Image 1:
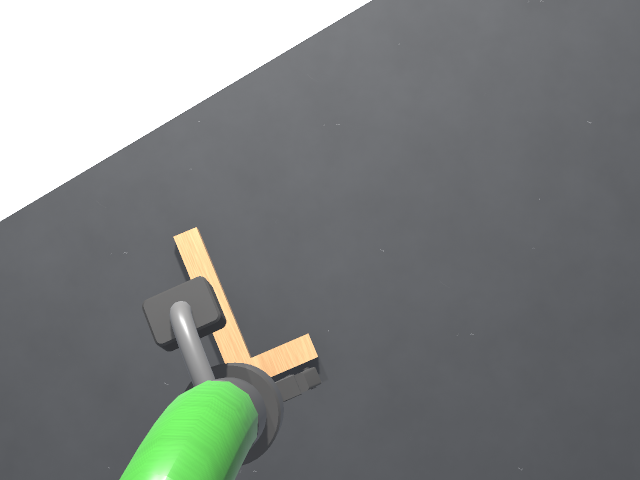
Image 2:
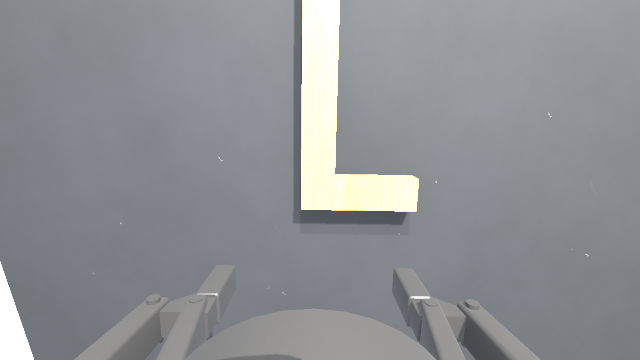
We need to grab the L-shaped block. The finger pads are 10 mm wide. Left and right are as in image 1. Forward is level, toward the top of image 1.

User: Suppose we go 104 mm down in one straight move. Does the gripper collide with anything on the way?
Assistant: Yes.
